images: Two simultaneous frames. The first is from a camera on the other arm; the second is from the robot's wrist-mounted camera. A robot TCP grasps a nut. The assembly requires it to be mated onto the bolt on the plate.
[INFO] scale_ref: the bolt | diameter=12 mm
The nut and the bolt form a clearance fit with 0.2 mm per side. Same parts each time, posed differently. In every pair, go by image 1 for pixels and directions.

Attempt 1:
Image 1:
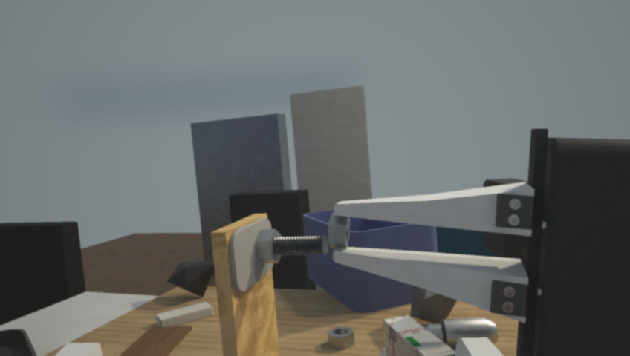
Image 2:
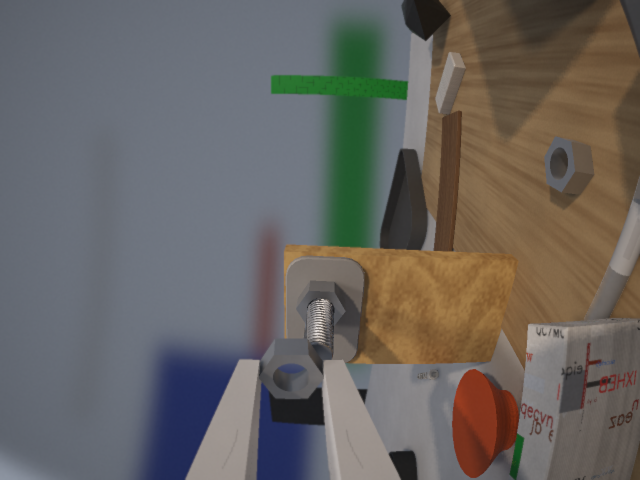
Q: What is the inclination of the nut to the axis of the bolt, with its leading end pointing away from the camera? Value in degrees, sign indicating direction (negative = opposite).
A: -5

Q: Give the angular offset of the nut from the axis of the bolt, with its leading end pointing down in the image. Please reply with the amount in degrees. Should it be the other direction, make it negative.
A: -5

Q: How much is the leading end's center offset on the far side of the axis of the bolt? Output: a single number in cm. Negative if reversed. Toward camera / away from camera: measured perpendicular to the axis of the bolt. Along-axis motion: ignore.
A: -0.16

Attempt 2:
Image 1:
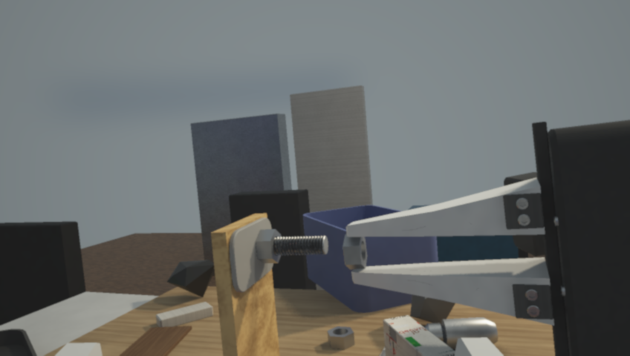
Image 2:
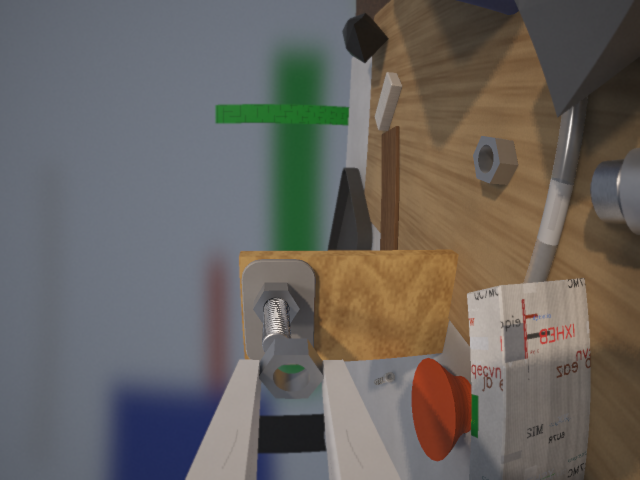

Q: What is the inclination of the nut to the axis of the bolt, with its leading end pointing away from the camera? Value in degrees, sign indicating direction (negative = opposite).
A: 2

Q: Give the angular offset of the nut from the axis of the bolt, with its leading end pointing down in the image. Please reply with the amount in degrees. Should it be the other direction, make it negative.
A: 2

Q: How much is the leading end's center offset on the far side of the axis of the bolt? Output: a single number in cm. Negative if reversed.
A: 0.29

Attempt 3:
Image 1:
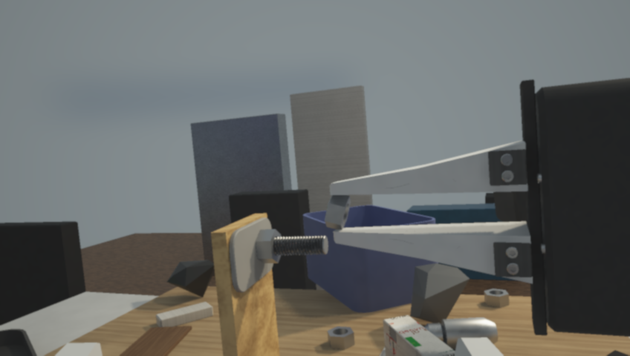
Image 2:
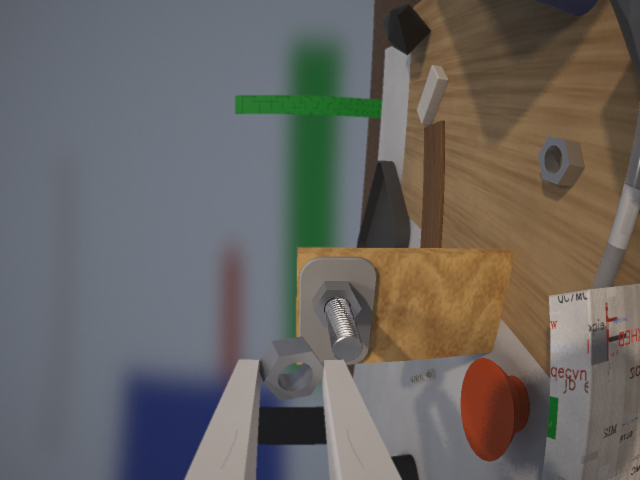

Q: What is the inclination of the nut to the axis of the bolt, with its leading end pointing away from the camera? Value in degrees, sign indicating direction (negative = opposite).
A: -4

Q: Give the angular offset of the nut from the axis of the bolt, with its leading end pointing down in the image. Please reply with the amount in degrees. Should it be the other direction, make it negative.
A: -16

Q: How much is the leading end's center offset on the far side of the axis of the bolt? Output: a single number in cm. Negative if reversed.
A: -0.55

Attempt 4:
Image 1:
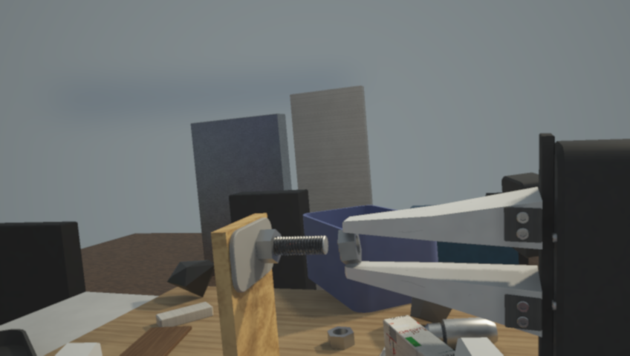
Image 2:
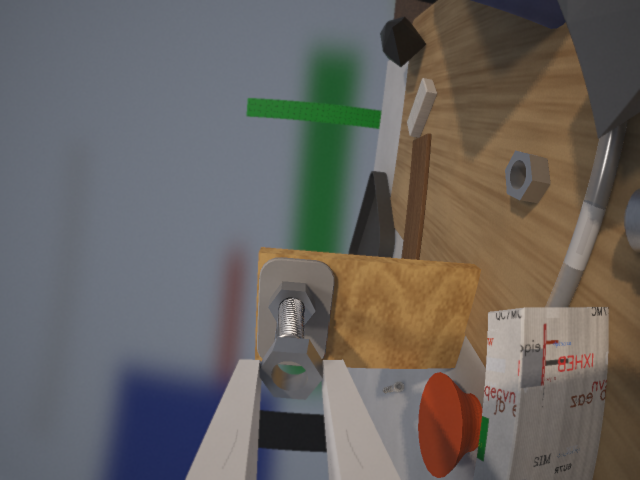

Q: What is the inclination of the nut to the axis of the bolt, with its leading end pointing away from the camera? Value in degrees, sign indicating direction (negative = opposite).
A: -1

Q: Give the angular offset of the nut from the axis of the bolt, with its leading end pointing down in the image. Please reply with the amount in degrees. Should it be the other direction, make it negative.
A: 6

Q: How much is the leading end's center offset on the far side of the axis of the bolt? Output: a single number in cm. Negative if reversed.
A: 0.11

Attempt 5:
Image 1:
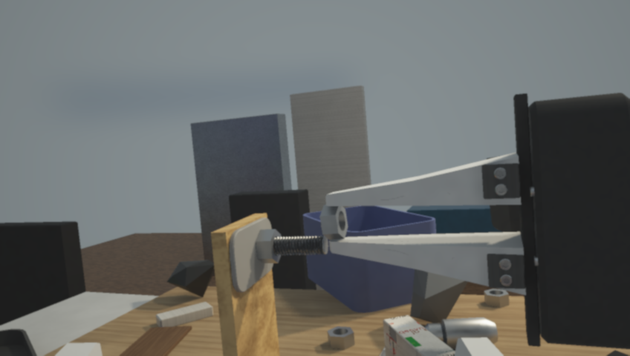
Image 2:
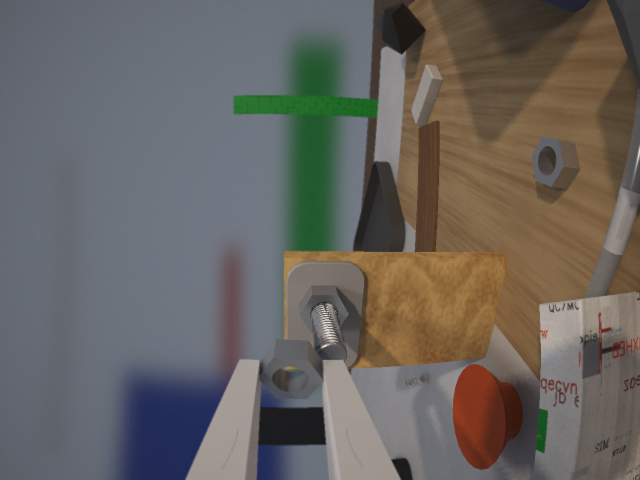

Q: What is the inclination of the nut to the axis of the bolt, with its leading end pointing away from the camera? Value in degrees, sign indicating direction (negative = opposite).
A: 6

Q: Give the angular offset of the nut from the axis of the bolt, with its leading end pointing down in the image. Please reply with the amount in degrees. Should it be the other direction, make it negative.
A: 3

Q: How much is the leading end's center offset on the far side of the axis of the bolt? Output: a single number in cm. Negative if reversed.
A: -0.29

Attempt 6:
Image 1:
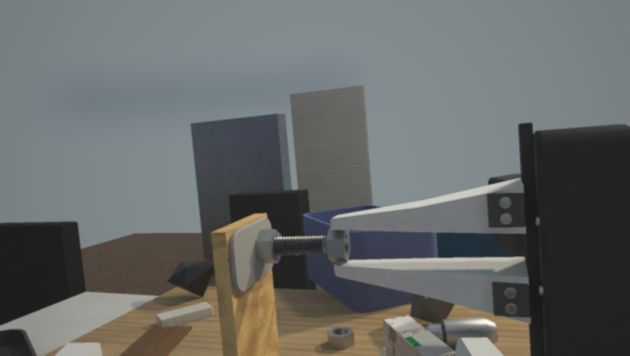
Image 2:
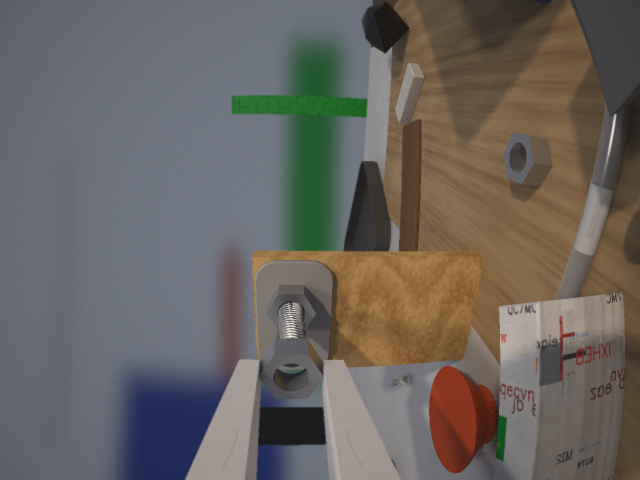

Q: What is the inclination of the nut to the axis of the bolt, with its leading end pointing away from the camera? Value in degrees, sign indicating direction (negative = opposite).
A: 0

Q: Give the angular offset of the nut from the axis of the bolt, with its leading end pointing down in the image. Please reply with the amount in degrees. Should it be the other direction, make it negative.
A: 0

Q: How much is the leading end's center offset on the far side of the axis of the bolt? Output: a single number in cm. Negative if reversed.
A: 0.00
